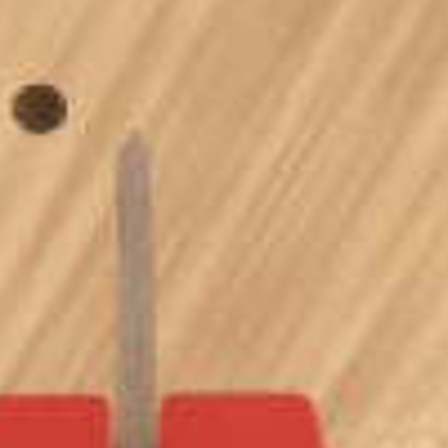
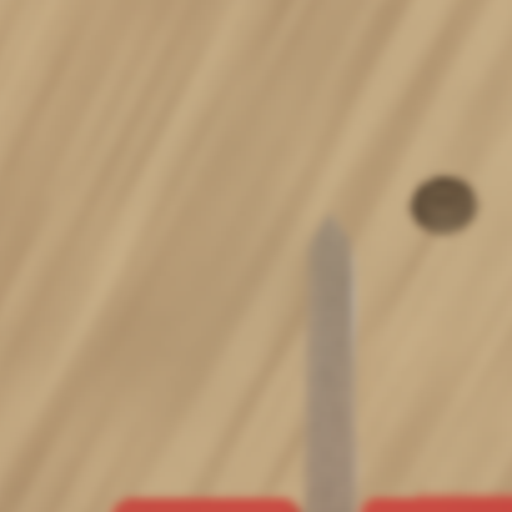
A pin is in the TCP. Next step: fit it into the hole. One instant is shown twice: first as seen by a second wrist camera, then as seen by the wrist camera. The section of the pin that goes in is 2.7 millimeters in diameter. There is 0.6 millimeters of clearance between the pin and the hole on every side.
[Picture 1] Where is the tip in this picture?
(133, 131)
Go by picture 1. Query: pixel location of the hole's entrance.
(39, 109)
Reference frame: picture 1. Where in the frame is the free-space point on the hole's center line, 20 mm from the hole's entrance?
(30, 262)
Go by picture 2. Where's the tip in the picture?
(330, 215)
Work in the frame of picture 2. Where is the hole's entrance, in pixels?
(444, 205)
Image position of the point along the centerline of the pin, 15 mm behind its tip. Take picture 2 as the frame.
(330, 357)
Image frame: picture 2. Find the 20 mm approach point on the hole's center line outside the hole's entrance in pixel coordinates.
(455, 395)
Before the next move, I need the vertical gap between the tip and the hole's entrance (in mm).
2.1
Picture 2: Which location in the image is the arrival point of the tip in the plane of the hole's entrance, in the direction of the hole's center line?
(330, 197)
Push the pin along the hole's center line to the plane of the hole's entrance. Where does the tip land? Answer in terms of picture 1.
(133, 116)
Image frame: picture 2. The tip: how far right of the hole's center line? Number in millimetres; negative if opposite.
-6.5
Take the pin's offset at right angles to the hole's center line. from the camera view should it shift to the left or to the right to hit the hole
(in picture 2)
to the right
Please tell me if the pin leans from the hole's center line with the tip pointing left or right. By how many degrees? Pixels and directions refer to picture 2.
0°
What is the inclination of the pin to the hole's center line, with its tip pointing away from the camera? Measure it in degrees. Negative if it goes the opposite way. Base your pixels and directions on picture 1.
0
